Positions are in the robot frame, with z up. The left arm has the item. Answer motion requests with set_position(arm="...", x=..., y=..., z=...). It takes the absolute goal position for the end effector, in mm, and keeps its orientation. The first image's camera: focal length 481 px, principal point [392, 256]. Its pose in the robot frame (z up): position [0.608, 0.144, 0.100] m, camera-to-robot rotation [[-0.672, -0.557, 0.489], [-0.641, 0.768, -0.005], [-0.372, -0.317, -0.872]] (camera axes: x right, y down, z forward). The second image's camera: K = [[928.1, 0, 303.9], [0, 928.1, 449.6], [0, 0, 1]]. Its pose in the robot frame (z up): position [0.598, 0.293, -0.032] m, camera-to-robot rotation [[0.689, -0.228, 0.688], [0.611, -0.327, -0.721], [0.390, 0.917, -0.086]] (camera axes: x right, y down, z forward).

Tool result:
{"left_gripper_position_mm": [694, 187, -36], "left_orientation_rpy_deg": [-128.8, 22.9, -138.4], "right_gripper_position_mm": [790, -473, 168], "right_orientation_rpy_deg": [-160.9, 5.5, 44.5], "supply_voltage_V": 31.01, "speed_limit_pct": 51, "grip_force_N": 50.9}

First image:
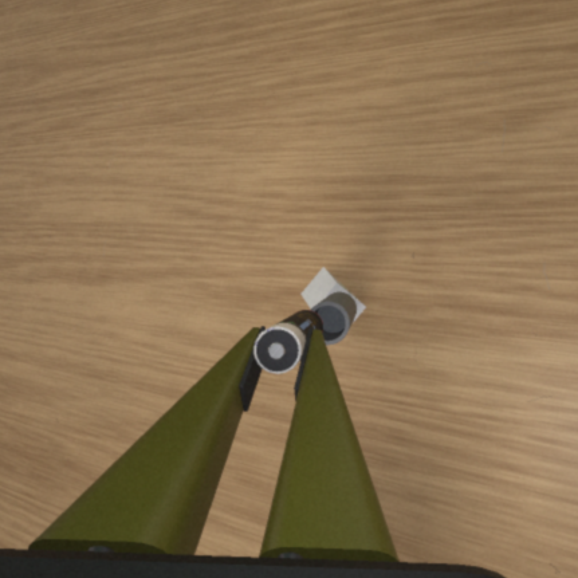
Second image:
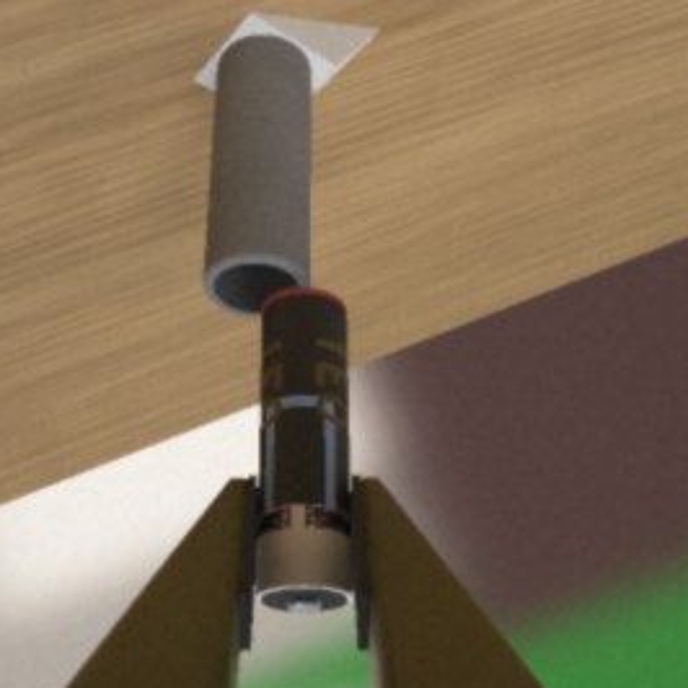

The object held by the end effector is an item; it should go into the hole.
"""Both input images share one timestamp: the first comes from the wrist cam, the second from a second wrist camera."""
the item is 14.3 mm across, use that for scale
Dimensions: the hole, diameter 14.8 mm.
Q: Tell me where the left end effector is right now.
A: [694, 187, -36]
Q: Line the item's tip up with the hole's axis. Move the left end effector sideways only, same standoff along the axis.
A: set_position(arm="left", x=689, y=181, z=-39)
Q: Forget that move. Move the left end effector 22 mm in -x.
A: set_position(arm="left", x=672, y=187, z=-36)
